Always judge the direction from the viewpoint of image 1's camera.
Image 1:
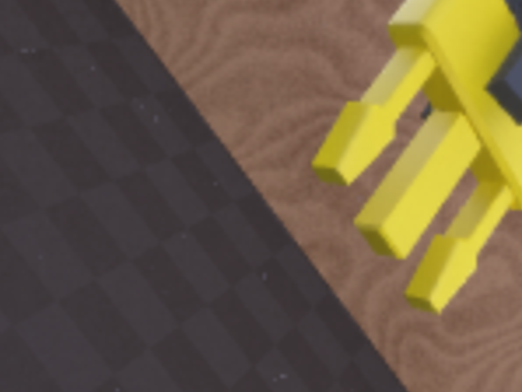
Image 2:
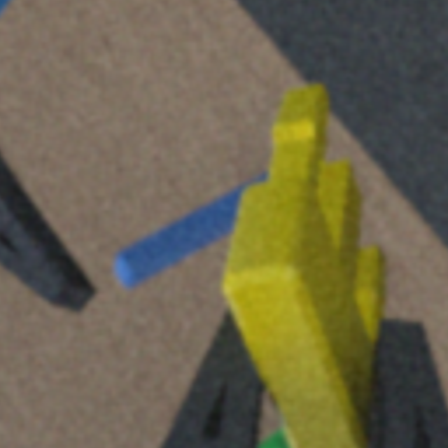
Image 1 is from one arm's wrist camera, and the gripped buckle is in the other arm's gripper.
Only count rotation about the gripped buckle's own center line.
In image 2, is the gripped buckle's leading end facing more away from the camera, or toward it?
Away
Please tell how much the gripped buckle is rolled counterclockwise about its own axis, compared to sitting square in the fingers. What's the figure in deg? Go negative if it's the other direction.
-23
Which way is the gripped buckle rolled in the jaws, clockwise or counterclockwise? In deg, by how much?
Clockwise, 23°
